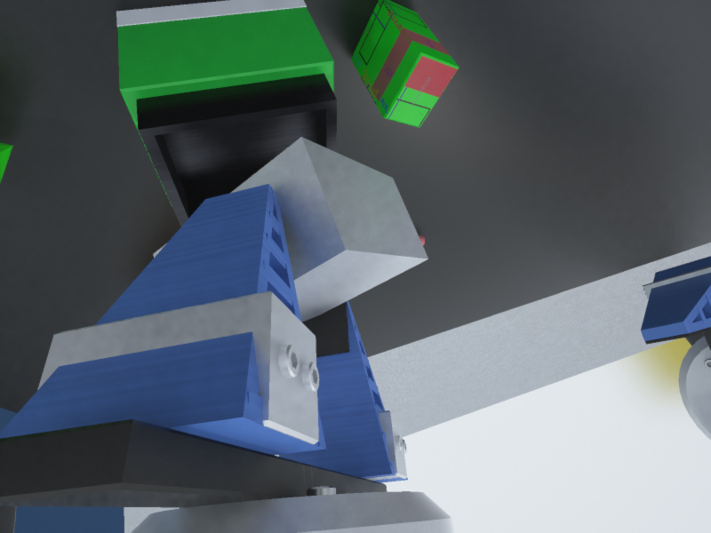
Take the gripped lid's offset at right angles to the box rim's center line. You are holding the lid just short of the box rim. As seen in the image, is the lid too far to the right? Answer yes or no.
Yes

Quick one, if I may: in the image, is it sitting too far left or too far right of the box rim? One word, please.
right

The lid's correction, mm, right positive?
-3.4 mm

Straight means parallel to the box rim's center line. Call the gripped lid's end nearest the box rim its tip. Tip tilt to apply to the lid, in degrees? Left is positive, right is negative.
-4°

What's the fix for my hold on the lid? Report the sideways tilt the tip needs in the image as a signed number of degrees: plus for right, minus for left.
4°

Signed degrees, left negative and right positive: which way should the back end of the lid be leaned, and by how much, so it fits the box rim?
-4°

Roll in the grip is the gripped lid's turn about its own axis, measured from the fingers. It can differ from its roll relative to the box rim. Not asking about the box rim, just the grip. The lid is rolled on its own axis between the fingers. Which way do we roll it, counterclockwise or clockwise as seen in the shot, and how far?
Clockwise, 24°

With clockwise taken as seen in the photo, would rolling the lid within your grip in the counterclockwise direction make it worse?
Yes

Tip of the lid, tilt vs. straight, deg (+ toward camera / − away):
17°

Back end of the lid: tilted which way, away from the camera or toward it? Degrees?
Away from the camera, 17°

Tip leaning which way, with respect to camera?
Toward the camera.

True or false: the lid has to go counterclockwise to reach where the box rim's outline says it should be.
False.

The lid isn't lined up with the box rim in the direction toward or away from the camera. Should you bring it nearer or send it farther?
Nearer

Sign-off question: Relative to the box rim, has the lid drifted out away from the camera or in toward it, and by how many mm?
Out away from the camera, 1.9 mm

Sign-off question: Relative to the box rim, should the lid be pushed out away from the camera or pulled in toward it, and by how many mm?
In toward the camera, 1.9 mm
